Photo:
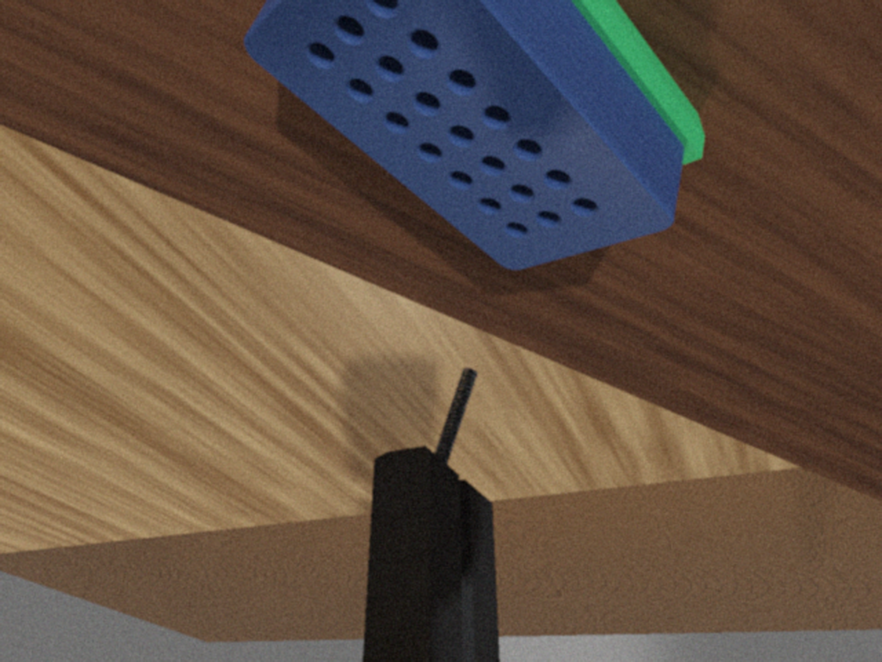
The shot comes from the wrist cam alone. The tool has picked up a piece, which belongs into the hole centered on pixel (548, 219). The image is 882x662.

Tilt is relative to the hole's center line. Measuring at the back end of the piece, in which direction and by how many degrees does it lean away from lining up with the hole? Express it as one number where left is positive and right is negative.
+2°

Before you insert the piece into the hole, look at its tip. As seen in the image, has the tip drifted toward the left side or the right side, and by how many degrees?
The right side, 2 degrees

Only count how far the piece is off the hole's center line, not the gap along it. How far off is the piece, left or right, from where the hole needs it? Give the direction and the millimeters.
6.5 mm left

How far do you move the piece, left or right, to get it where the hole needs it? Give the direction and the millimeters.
6.5 mm right

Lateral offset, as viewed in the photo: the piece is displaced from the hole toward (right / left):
Left
